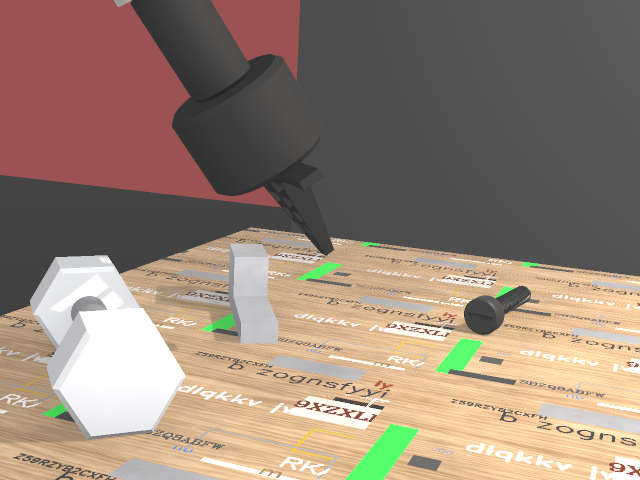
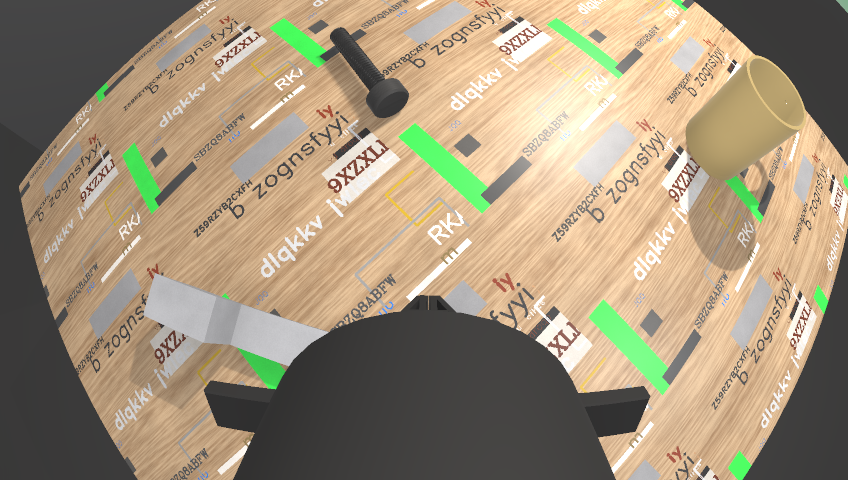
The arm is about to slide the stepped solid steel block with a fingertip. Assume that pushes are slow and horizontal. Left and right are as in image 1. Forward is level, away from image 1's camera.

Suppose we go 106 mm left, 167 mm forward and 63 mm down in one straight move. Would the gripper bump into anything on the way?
Yes.
